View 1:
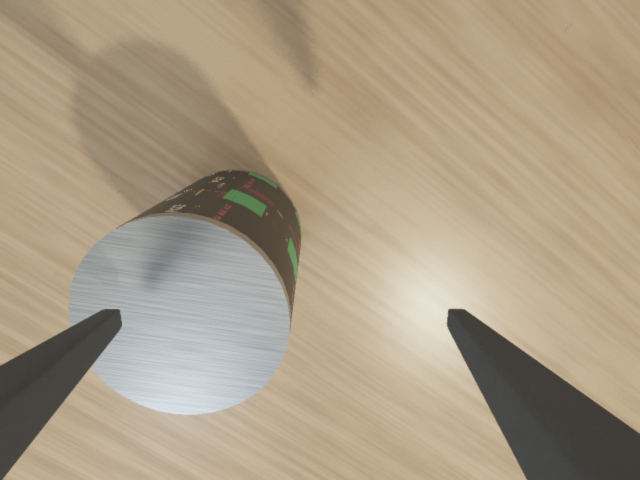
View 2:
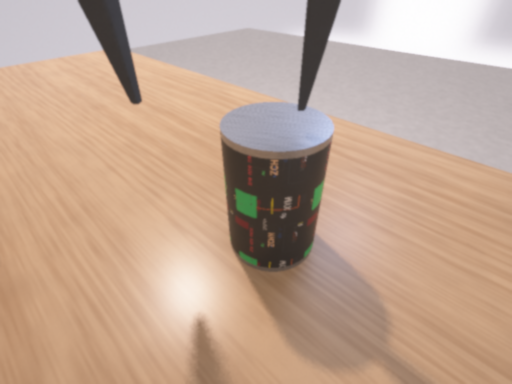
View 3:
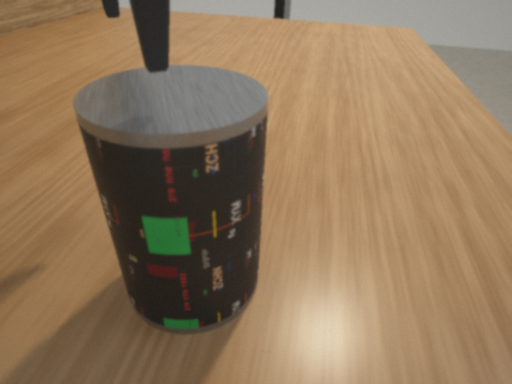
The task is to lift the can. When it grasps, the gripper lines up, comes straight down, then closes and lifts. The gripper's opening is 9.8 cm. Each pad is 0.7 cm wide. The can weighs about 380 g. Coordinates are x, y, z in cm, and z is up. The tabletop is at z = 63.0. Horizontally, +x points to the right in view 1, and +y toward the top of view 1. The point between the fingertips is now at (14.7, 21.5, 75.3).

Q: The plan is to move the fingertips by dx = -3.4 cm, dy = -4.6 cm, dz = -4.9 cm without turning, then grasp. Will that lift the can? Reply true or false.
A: false
